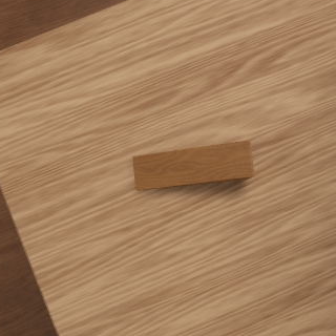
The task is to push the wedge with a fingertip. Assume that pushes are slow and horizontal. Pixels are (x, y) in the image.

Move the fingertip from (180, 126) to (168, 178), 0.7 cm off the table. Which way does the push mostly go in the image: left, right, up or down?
down

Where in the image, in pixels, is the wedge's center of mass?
(206, 165)

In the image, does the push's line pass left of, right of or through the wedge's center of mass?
Left of it

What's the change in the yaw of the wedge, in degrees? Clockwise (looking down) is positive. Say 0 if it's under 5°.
-35
